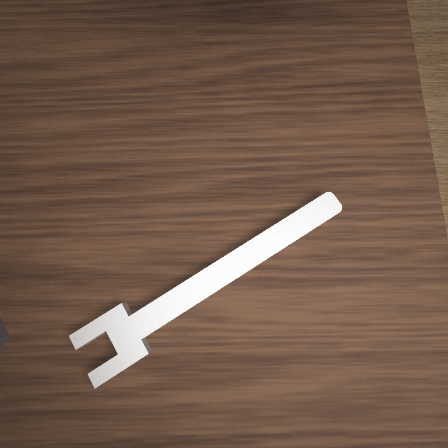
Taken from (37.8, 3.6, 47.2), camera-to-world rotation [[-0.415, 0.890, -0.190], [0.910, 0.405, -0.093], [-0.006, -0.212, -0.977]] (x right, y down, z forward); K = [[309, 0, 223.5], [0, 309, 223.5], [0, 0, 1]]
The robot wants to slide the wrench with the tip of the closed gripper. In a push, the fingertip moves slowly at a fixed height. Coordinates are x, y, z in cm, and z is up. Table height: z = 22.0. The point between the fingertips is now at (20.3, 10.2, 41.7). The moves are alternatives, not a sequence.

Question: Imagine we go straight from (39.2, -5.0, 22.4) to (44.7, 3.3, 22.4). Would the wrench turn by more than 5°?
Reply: Yes.

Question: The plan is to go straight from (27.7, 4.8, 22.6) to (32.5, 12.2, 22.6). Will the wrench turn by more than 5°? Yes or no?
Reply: Yes

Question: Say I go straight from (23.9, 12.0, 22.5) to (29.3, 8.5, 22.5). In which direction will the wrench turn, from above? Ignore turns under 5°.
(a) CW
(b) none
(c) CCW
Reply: b
